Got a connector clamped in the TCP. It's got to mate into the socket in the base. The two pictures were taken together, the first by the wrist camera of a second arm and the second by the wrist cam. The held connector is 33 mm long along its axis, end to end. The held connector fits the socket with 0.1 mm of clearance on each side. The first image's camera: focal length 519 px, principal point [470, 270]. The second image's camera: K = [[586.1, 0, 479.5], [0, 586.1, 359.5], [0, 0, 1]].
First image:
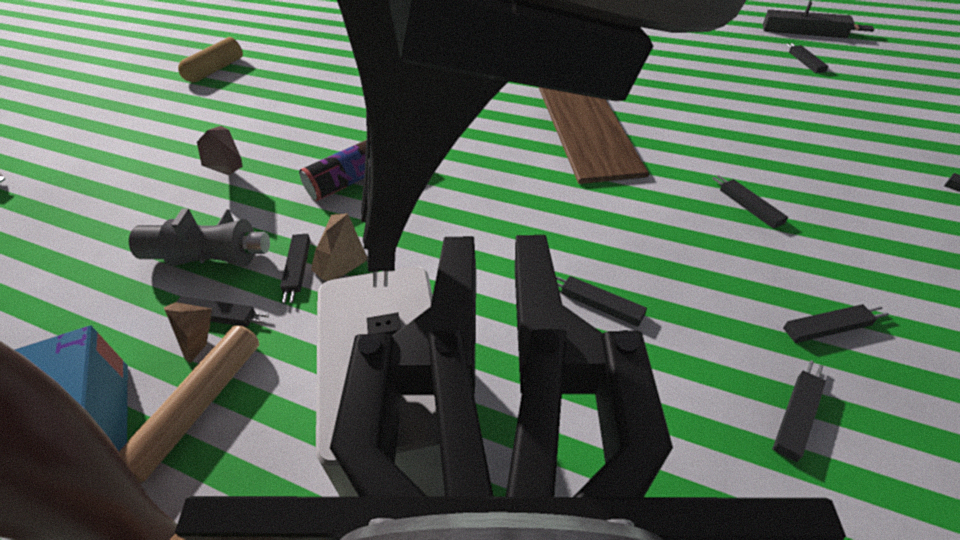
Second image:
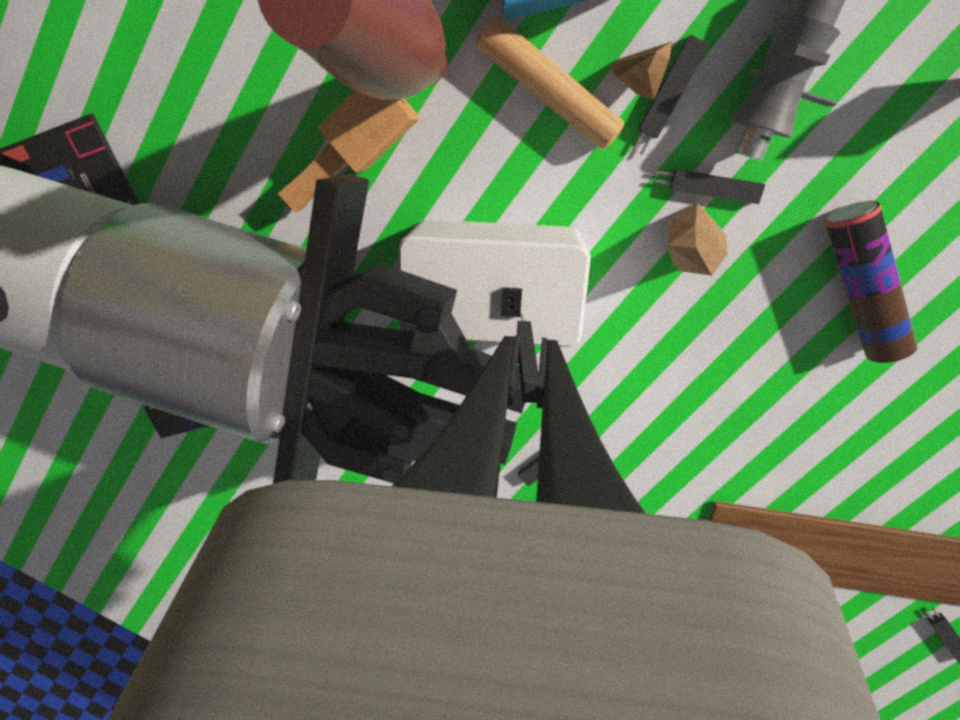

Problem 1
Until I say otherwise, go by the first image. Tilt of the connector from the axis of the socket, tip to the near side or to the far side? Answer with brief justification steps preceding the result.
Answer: Tip at [380, 285]
10 mm back along its center line: [381, 253]
If it were straight, that would be at [373, 256]
The difference has a component of 1.8 px to the far side
At about 2.99 px/mm, that's 1.8 / 2.99 = 0.6 mm
Its tail end leans asin(0.6 / 10) = 3° that way, so its tip points to the near side
Answer: Near side

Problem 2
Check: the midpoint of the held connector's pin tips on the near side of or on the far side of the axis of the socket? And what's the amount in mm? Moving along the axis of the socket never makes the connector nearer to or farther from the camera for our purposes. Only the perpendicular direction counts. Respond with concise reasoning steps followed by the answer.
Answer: The first image: tip at [380, 285], socket at [383, 323]
The second image: tip at [521, 319], socket at [511, 303]
Let g be the gap along the axis, d the offset away from the first image's camera, and s the offset to the right in the first image
s ≈ 1.5 mm
In the first image it looks 8.9 mm out along the axis: 0.64 g + 0.77 d - 0.01 s = 8.9
In the second image it looks 3.1 mm across the axis (right is positive): 0.99 d + 0.12 s = 3.1
Solving: g = 10.4 mm, d = 2.9 mm
Answer: Far side, 2.9 mm

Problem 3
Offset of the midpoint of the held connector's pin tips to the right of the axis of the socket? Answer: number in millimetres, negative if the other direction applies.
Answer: 1.5

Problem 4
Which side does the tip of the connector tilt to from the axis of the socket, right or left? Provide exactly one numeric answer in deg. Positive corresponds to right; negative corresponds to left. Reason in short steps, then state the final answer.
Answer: Tip at [380, 285]
10 mm back along its center line: [381, 253]
If it were straight, that would be at [373, 256]
The difference has a component of 8.7 px right
At about 4.45 px/mm, that's 8.7 / 4.45 = 2.0 mm
Its tail end leans asin(2.0 / 10) = 12° that way, so its tip points left
Answer: -12
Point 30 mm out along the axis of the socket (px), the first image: [360, 234]
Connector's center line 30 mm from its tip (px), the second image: [530, 384]
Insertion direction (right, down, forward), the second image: [0.07, -0.38, 0.92]
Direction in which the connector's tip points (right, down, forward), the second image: [0.00, -0.55, 0.83]
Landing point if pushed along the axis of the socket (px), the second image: [522, 307]
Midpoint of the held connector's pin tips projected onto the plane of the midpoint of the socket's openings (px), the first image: [386, 313]

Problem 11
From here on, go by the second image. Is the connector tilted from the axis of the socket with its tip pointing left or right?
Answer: Left

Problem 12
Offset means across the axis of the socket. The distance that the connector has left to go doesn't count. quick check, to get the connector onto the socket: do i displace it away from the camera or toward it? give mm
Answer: toward the camera, 1.2 mm

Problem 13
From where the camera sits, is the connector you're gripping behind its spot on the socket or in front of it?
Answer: Behind
